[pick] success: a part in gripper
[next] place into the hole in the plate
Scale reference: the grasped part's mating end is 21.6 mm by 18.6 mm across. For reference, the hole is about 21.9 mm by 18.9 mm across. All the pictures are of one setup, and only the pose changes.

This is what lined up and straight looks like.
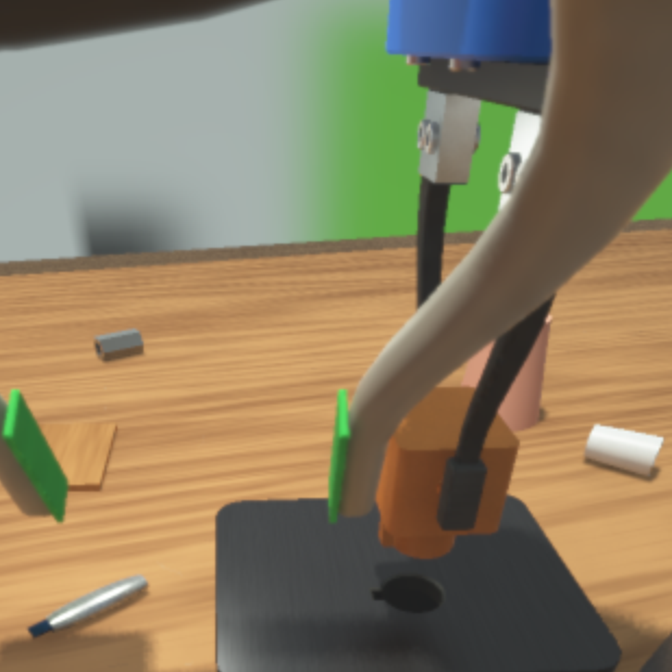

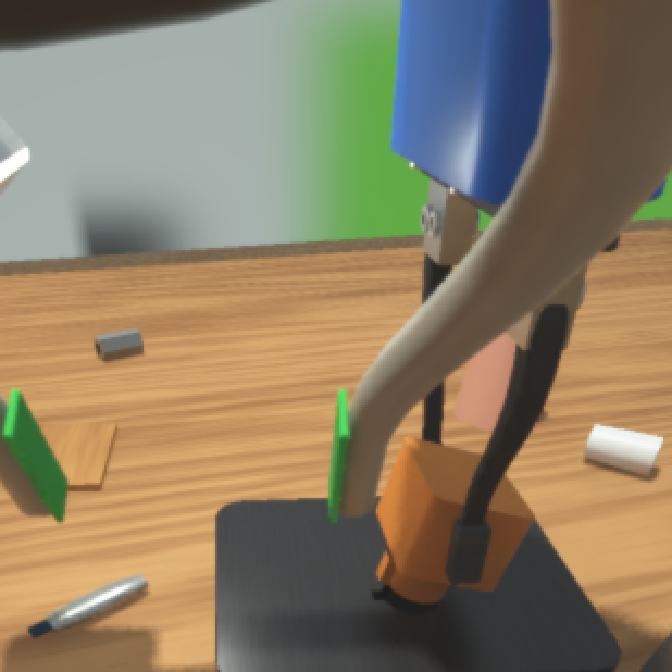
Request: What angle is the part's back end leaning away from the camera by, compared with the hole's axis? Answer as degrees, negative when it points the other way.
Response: 6
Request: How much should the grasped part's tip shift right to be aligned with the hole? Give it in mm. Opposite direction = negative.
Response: -0.1
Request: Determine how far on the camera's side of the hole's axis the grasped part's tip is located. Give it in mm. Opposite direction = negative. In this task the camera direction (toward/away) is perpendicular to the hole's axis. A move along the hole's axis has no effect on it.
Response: 0.0
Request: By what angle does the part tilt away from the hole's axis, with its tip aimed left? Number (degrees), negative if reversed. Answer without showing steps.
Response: 14

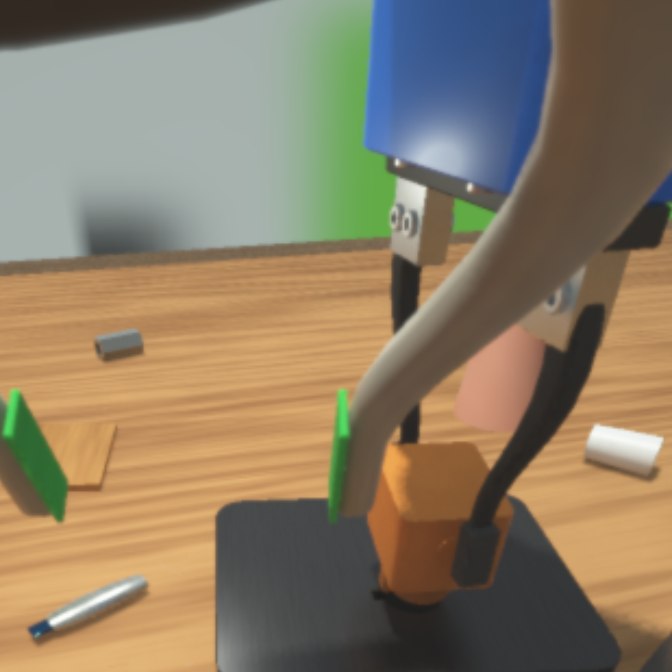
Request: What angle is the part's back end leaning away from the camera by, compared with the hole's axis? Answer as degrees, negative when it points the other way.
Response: -4
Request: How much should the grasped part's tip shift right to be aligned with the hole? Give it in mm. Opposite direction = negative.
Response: -1.6
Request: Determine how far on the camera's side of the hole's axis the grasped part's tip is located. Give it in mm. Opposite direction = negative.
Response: -1.2
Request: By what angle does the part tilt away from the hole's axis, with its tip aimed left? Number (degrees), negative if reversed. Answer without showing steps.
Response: 1

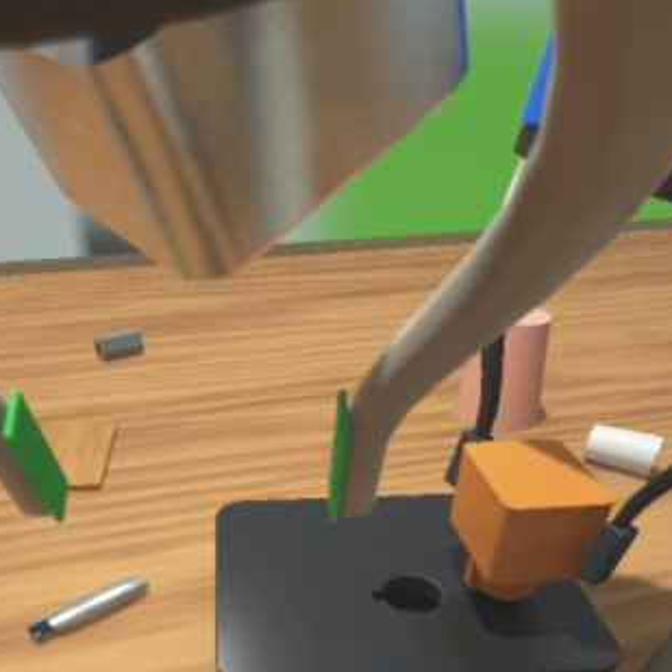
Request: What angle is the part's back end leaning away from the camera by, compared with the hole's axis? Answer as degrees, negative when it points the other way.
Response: 0
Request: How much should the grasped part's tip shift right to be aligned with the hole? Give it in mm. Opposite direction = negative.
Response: -26.3
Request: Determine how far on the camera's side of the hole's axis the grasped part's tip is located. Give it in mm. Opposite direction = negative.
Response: -10.3
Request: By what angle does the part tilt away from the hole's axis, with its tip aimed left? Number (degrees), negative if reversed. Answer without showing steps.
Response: 0
